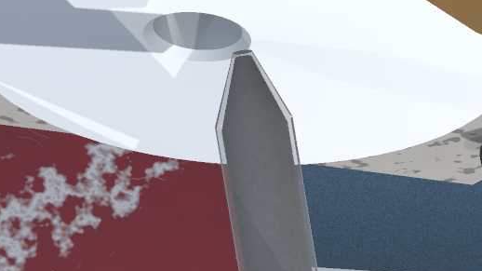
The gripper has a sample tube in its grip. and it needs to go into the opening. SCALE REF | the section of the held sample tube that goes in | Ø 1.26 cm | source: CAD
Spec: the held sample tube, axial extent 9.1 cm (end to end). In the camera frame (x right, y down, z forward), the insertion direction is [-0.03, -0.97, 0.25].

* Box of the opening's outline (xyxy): [152, 16, 241, 57]
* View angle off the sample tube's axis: 79.1°
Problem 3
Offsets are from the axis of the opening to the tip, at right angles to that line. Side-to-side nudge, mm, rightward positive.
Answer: -7.1 mm
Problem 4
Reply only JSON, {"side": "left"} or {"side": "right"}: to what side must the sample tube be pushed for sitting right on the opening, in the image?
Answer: {"side": "left"}
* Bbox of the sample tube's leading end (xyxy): [232, 49, 252, 54]
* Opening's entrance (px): [197, 38]
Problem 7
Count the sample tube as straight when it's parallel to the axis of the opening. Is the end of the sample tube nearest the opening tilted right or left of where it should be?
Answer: left
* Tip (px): [242, 52]
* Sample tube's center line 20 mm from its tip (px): [262, 175]
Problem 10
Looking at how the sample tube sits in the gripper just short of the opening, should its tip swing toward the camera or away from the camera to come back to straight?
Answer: Its tip should swing 14.7° away from the camera.
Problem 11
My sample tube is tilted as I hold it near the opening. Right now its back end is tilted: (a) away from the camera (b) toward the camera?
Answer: a
